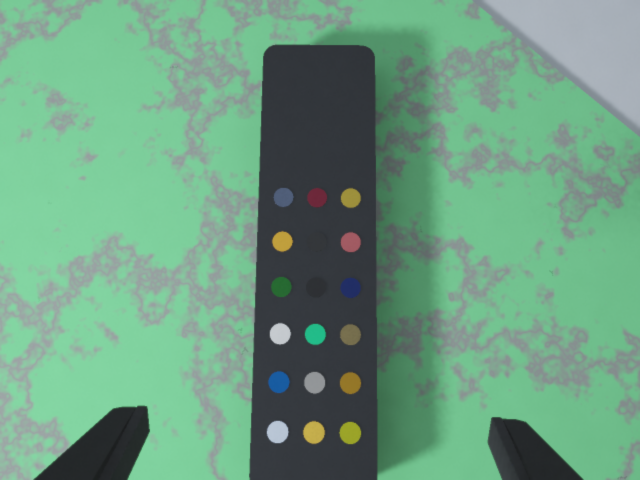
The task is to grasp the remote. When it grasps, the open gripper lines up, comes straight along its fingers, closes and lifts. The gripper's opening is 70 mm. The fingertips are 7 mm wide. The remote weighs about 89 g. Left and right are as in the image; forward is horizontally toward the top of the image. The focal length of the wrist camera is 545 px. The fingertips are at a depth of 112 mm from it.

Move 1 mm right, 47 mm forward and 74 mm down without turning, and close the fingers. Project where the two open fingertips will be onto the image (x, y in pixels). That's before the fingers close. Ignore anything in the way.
(223, 250) and (420, 256)

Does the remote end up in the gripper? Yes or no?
Yes

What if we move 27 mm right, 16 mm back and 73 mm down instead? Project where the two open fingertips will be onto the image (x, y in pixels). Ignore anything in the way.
(296, 434) and (506, 441)

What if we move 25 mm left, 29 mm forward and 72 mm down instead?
(145, 299) and (347, 306)

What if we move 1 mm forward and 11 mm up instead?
(131, 420) and (506, 432)
